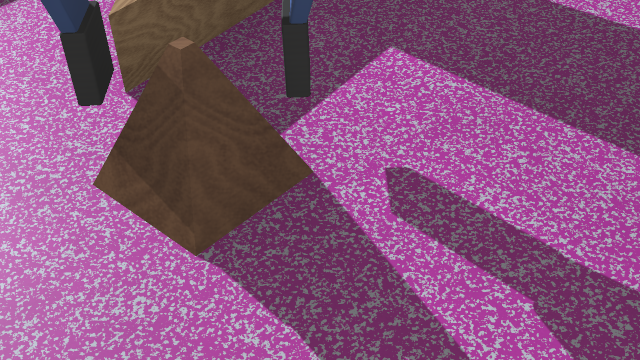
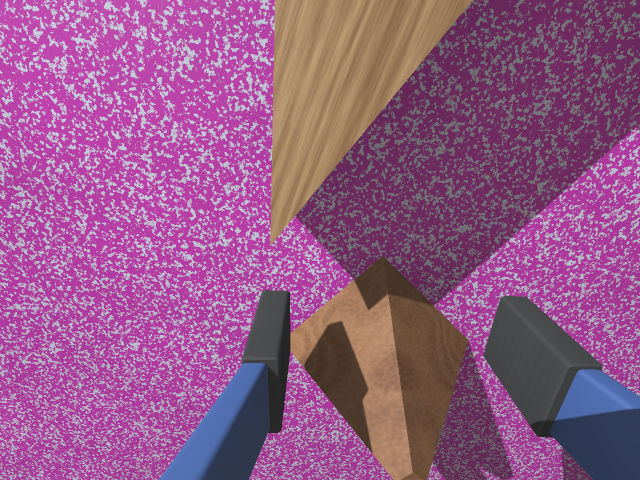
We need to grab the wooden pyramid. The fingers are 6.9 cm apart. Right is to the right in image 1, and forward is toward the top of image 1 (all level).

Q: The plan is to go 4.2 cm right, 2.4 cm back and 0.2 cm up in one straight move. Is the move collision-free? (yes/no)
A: no
